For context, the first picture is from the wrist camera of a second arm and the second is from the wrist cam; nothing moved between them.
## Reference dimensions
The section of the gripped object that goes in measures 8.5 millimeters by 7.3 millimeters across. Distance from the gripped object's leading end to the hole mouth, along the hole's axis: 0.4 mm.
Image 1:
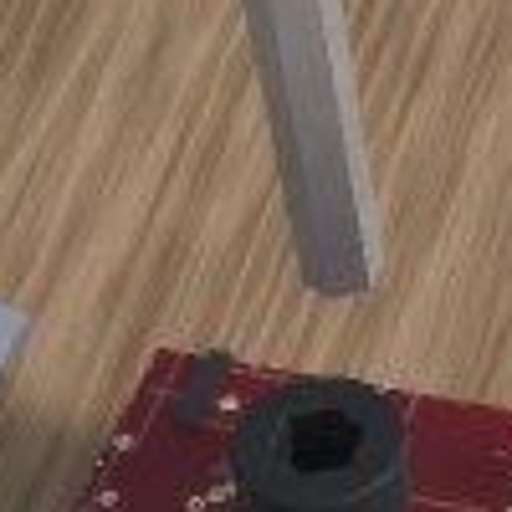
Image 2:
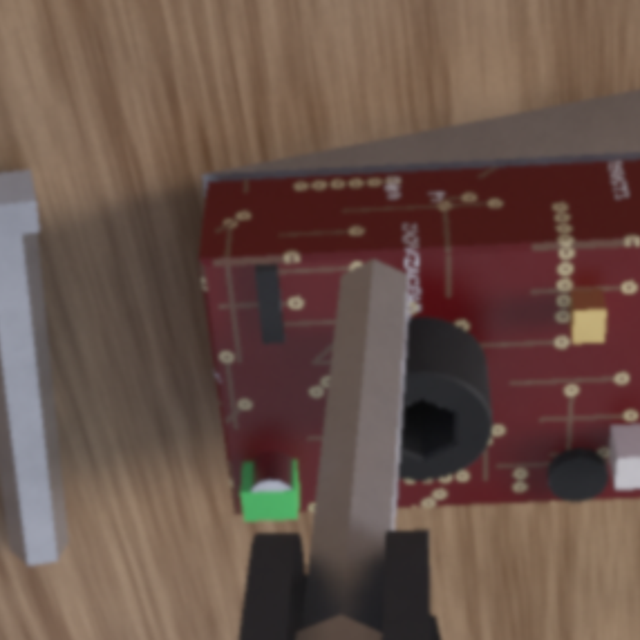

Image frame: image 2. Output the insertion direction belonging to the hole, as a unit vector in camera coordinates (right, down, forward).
[0.01, -0.70, 0.72]
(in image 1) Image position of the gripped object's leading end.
(343, 274)
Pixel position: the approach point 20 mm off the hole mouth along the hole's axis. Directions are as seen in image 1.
(300, 290)
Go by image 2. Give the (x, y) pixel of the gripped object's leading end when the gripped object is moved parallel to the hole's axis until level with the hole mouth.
(375, 286)
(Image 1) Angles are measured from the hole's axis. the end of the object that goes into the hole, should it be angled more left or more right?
left
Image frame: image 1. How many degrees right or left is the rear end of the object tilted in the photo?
4° left.
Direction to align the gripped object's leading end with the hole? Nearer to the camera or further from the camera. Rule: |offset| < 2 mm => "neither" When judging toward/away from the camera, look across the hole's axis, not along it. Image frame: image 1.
Nearer
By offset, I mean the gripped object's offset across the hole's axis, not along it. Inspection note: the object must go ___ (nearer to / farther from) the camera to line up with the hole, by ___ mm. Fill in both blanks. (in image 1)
Nearer to, 21 mm
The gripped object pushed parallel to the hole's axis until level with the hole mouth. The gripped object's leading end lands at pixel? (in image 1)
(344, 277)
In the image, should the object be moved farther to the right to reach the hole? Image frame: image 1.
No
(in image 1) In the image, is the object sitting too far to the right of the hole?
Yes
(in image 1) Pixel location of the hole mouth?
(317, 437)
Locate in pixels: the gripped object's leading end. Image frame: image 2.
(375, 288)
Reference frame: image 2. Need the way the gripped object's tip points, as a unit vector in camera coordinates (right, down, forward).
[0.08, -0.71, 0.70]
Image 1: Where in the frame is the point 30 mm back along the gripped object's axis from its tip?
(299, 39)
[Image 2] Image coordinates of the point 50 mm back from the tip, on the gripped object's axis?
(345, 624)
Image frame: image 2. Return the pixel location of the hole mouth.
(421, 430)
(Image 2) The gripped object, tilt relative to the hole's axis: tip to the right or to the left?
Right
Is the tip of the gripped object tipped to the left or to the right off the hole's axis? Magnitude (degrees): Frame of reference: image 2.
Right, 4°
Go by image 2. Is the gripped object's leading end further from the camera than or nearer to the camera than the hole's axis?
Nearer
